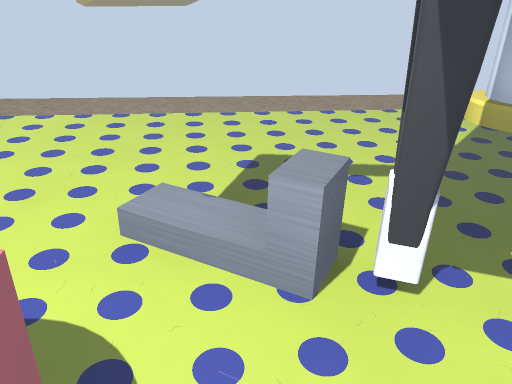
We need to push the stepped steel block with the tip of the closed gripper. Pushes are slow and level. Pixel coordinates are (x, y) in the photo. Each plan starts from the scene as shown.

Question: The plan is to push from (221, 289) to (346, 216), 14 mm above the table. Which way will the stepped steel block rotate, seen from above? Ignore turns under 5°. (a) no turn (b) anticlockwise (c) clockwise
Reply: b

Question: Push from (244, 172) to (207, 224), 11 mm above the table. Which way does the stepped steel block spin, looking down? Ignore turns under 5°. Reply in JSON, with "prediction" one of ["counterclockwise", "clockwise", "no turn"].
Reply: {"prediction": "counterclockwise"}

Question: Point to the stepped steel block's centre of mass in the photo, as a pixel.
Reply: (249, 224)

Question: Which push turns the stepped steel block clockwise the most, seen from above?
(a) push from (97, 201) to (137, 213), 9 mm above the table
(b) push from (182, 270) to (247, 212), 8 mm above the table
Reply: (b)

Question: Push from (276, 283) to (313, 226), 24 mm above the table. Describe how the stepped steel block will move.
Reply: It slides, and turns counterclockwise by about 20° (seen from above).

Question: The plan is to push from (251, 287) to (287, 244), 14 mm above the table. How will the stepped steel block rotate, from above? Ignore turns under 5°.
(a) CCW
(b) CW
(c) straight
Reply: a

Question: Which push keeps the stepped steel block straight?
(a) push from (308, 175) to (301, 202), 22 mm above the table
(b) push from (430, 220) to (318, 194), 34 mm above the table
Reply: (b)

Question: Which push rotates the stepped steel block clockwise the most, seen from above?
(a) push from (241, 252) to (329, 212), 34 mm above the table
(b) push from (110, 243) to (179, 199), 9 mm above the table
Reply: (b)
